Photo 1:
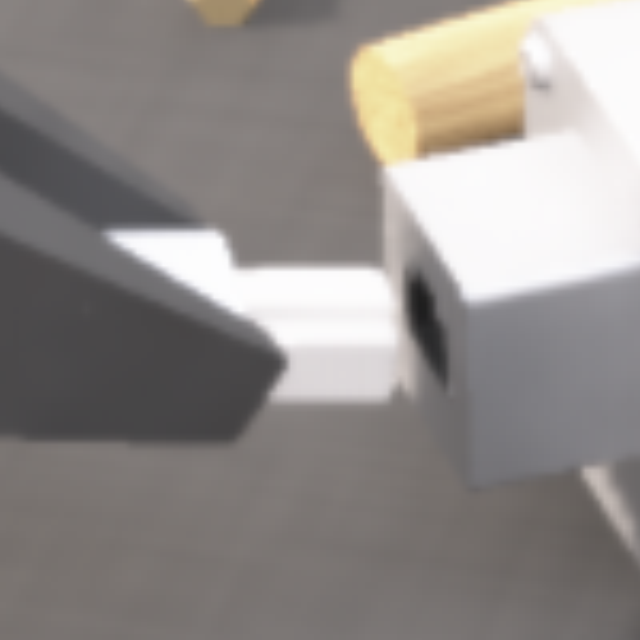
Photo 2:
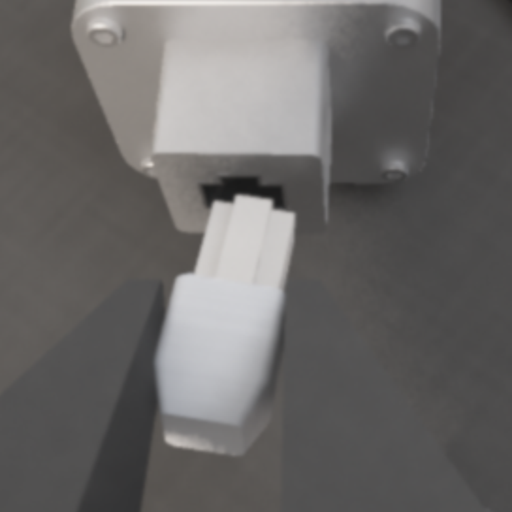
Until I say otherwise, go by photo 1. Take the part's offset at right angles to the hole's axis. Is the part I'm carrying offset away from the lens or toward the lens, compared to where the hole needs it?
It's offset toward the lens.

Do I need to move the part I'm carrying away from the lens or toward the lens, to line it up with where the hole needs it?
I need to move it away from the lens.

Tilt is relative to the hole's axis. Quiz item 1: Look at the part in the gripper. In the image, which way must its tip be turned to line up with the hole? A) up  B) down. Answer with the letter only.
A

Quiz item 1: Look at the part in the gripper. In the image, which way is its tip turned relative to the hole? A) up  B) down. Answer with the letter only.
B

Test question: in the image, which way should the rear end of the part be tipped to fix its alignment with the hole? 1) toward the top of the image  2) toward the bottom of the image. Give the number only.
2
